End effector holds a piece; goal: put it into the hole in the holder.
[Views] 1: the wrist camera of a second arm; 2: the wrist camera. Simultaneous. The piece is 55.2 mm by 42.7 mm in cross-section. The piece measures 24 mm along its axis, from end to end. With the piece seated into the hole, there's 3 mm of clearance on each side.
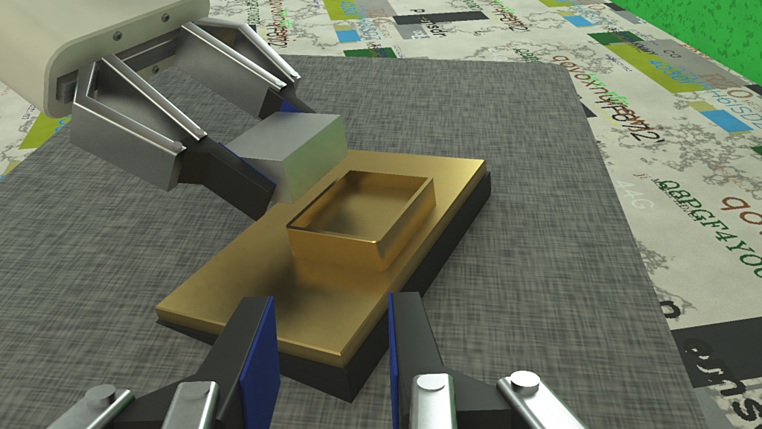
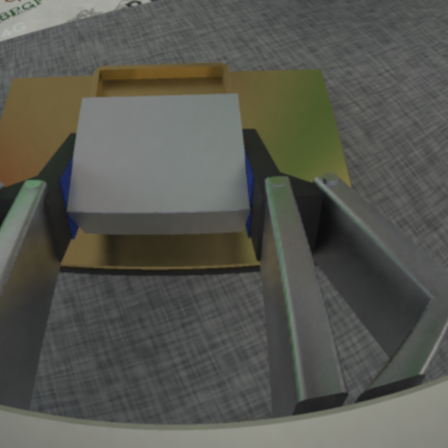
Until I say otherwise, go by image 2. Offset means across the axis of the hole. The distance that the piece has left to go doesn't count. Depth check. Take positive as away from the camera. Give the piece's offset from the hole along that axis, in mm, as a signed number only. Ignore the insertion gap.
-40.6

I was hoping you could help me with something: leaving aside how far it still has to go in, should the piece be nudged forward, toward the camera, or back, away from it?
back
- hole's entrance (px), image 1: (361, 200)
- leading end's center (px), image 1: (288, 174)
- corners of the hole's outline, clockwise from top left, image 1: (290, 225), (350, 170), (428, 177), (376, 238)
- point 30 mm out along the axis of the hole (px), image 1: (351, 147)
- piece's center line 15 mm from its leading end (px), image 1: (282, 148)
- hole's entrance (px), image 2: (159, 108)
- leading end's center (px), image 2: (163, 179)
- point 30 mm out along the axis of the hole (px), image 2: (153, 65)
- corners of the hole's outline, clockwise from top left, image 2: (99, 69), (223, 66), (231, 154), (87, 157)
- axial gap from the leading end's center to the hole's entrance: 12.7 mm
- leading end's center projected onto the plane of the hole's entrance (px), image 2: (165, 192)
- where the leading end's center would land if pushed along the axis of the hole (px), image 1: (293, 195)
